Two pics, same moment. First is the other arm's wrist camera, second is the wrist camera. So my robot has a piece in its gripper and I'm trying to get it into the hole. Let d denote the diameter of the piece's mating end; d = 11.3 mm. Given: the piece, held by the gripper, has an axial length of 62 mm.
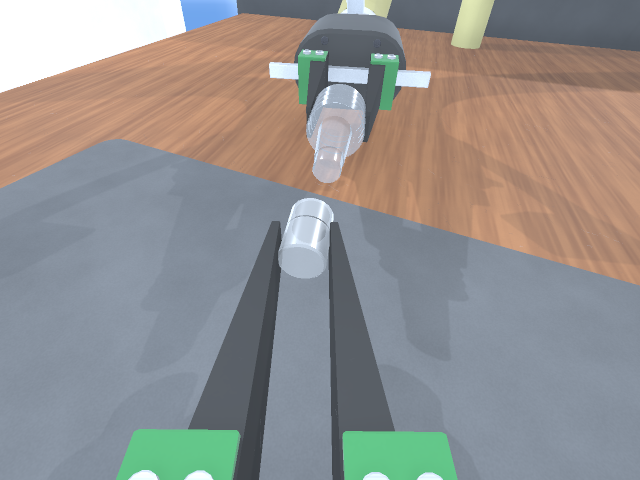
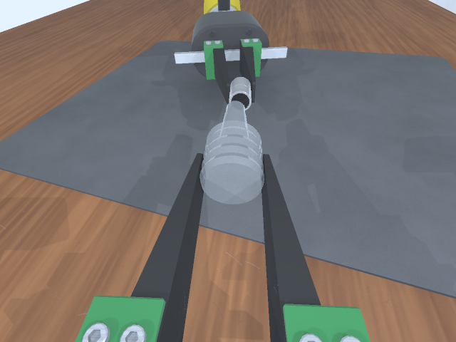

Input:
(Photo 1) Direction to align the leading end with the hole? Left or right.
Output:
Left
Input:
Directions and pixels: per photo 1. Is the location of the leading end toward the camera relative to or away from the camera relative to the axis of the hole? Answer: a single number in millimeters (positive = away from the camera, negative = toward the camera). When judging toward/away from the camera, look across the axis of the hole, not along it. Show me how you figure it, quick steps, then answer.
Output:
Photo 1: leading end at (326, 171), hole at (312, 214)
Photo 2: leading end at (235, 109), hole at (240, 102)
Let g be the gap along the axis, d the offset away from photo 1's camera, and s the offset to the right in photo 1
s ≈ 1.6 mm
In photo 1 it looks 17.8 mm out along the axis: 0.64 g - 0.77 d + 0.01 s = 17.8
In photo 2 it looks 4.1 mm out along the axis: 0.47 g + 0.87 d + 0.15 s = 4.1
Solving: g = 20.1 mm, d = -6.4 mm
Final answer: -6.4
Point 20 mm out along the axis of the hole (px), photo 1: (319, 184)
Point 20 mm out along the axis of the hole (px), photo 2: (239, 117)
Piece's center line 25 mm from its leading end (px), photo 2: (234, 133)
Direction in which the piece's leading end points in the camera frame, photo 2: [0.05, -0.70, 0.72]
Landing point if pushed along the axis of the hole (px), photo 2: (236, 93)
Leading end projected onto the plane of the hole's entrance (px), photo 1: (320, 201)
